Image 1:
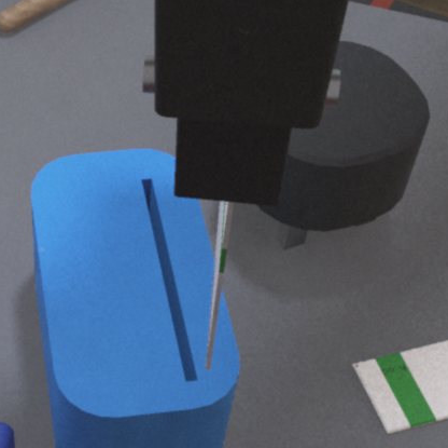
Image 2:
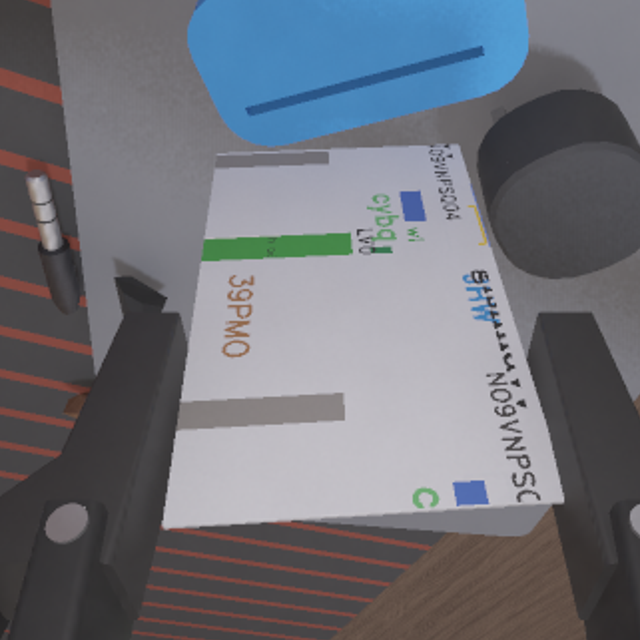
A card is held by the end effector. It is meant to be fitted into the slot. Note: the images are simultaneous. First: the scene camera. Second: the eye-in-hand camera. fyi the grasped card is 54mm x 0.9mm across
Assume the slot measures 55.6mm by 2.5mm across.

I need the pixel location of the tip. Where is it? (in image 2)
(338, 149)

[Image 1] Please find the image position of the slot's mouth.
(167, 272)

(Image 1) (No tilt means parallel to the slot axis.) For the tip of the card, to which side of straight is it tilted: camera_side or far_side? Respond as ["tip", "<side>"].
["tip", "camera_side"]

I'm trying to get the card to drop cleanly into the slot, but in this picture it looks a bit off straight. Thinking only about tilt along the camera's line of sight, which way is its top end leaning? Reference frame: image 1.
Away from the camera

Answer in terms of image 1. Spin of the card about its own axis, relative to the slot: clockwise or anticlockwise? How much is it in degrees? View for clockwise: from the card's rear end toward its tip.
clockwise, 16 deg

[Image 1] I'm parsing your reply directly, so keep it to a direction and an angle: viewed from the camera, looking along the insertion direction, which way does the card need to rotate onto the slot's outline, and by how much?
counterclockwise 16°

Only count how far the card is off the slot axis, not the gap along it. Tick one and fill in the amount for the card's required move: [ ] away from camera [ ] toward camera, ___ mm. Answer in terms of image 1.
Away from camera, 5.0 mm

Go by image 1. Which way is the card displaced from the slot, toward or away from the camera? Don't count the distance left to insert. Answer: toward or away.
toward

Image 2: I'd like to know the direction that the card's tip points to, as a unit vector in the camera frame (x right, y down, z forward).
[-0.07, -0.67, 0.74]

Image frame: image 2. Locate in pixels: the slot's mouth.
(361, 82)

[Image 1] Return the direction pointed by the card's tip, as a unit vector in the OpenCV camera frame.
[0.01, 0.70, 0.72]

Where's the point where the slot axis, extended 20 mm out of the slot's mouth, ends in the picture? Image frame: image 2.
(362, 131)

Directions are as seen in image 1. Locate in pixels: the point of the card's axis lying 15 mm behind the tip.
(223, 215)

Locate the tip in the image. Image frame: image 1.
(216, 264)

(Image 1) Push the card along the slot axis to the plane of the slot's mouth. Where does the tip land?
(211, 297)

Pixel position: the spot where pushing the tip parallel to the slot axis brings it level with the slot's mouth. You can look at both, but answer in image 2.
(339, 120)

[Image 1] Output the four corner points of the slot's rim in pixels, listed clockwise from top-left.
(141, 179), (151, 178), (197, 380), (185, 381)

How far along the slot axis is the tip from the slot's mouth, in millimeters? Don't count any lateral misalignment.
12.0 mm

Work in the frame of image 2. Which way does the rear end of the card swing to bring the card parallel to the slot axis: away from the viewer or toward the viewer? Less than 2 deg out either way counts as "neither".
neither

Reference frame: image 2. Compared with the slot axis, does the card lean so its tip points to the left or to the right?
left

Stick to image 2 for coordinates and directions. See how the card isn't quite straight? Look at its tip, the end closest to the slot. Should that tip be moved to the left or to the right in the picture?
Right
